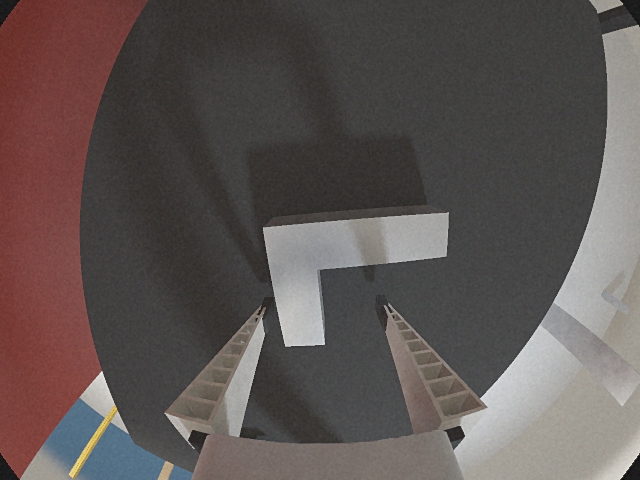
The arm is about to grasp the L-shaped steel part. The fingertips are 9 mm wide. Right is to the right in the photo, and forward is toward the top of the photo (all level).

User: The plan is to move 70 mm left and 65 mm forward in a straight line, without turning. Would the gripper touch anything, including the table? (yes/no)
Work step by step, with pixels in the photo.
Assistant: Path of the gripper's tip: (324, 303) to (220, 215)
Height above the table: 12 mm to 12 mm
After 43 mm, a finger hits the L-shaped steel part at (337, 267).
Answer: yes
